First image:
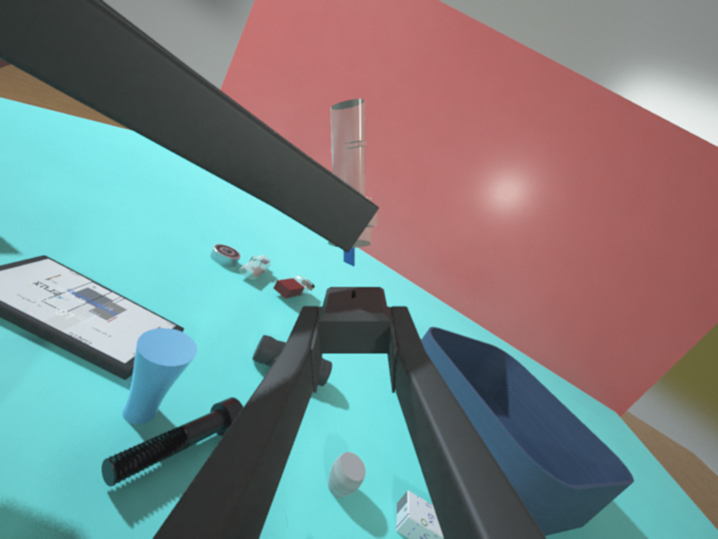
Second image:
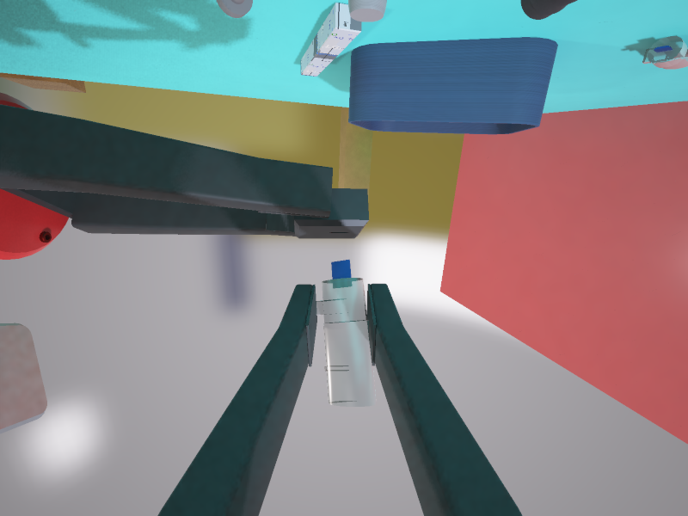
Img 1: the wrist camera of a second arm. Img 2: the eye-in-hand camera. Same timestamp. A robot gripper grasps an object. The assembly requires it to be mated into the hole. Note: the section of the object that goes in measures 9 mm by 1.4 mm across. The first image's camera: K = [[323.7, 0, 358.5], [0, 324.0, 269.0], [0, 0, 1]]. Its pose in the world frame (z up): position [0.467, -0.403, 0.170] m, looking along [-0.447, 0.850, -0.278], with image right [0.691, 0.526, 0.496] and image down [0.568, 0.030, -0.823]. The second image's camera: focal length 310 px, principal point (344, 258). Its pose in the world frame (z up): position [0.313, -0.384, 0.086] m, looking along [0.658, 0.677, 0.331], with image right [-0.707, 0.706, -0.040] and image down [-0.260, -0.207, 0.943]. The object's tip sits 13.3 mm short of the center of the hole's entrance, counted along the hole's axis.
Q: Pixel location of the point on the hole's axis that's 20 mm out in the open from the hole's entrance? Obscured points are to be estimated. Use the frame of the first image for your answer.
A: (353, 248)
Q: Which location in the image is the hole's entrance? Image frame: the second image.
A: (339, 232)
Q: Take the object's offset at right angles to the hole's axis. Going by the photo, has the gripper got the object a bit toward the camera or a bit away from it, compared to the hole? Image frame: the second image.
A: A bit toward the camera, 1 mm.
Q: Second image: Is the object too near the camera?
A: Yes
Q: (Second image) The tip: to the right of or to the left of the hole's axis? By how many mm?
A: 0 mm
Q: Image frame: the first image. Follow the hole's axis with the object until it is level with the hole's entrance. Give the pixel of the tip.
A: (350, 294)
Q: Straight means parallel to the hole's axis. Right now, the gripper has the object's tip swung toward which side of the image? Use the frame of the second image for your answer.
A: Left
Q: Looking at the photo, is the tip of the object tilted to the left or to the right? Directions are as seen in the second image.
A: To the left.
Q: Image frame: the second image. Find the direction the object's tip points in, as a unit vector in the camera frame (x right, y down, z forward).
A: [-0.08, -0.98, 0.18]
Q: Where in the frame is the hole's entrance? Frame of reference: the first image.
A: (353, 294)
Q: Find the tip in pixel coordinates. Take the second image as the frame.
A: (340, 260)
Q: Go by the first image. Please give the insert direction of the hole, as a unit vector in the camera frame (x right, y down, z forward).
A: [0.00, 0.95, 0.32]
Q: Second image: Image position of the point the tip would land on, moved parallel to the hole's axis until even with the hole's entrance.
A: (339, 231)
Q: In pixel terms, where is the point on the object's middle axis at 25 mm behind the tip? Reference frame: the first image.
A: (348, 202)
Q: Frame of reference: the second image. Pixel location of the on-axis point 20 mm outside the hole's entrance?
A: (340, 276)
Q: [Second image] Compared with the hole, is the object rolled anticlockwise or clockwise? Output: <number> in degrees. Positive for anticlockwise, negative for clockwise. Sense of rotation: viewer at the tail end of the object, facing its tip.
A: 30.6
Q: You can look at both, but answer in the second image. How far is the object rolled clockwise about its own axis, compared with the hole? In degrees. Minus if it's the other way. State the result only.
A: -30.6
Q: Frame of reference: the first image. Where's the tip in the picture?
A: (349, 264)
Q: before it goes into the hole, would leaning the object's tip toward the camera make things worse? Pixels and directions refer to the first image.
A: yes
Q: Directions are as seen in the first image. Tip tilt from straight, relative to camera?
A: 2.3° toward the camera.
